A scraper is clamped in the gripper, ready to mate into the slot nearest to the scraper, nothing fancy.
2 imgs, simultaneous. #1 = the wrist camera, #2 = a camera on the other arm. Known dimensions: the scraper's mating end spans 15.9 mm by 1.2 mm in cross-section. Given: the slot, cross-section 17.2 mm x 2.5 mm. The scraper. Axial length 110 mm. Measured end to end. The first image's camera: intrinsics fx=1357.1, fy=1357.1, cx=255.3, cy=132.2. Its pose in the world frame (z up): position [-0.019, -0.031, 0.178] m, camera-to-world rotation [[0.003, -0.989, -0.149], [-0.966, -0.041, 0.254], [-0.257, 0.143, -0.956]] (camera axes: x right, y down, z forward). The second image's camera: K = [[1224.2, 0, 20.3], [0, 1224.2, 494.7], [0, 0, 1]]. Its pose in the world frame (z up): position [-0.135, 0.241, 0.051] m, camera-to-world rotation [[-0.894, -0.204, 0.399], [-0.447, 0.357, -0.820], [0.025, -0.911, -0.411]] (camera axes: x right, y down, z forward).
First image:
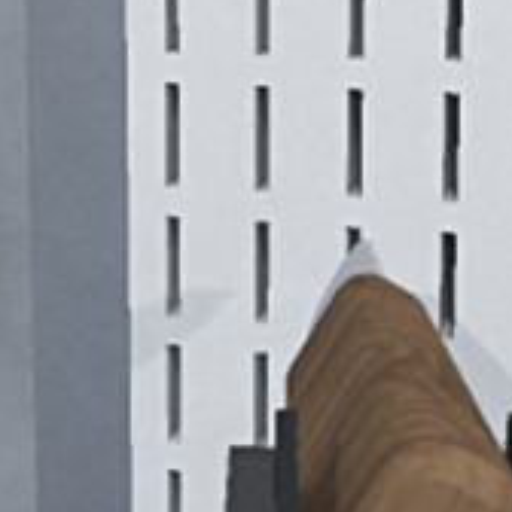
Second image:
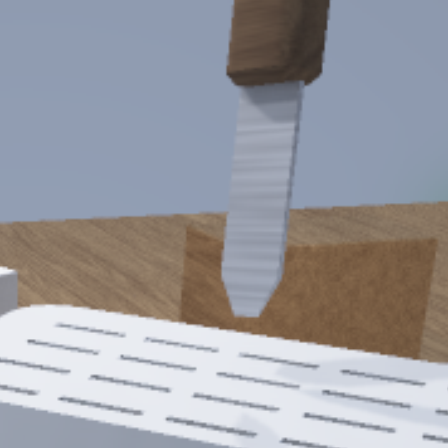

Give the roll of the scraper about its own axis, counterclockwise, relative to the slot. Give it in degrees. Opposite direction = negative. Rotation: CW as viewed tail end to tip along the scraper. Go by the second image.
-30
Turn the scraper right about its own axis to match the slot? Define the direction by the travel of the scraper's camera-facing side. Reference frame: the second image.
yes
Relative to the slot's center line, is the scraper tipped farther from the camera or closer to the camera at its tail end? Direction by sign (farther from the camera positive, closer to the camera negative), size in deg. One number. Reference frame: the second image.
15
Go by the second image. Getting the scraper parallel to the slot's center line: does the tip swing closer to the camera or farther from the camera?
farther
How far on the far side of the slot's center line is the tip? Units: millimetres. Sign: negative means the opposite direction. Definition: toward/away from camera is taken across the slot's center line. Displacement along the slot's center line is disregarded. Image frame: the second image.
0.9
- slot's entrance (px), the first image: (352, 279)
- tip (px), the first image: (336, 275)
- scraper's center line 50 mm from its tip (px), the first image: (358, 361)
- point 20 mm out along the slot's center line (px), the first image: (326, 313)
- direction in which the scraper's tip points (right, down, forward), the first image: [0.01, -0.09, 1.00]
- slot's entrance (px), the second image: (258, 380)
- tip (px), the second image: (246, 316)
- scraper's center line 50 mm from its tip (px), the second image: (275, 55)
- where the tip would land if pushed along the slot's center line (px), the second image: (239, 377)
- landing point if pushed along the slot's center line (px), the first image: (352, 256)
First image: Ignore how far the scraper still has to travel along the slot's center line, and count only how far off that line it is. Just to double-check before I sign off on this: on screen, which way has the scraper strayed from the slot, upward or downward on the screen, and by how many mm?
Upward, 3.8 mm
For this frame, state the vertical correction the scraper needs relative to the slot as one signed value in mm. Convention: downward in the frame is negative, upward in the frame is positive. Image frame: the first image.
-3.8 mm
